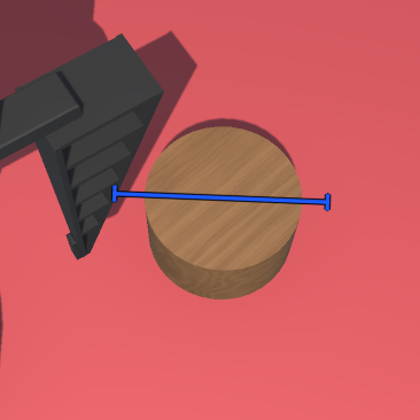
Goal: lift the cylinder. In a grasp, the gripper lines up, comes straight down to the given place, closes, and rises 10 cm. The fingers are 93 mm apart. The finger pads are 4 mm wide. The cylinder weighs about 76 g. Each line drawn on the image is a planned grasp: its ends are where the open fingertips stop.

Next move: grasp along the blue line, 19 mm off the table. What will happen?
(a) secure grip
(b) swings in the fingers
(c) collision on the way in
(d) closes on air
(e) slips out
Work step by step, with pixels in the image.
Open fingertips: [114, 193] and [327, 202]
Way in: clear.
The fingers overlap it by 19 mm from their tips.
Width at the pads: 63 mm
Once gripped, the pads press on it about 10° from head-on.
Weight: about 76 g
Center of mass: [221, 214], 8 mm horizontally from the middle of where it's gripped
The pads can hold that.
Answer: a
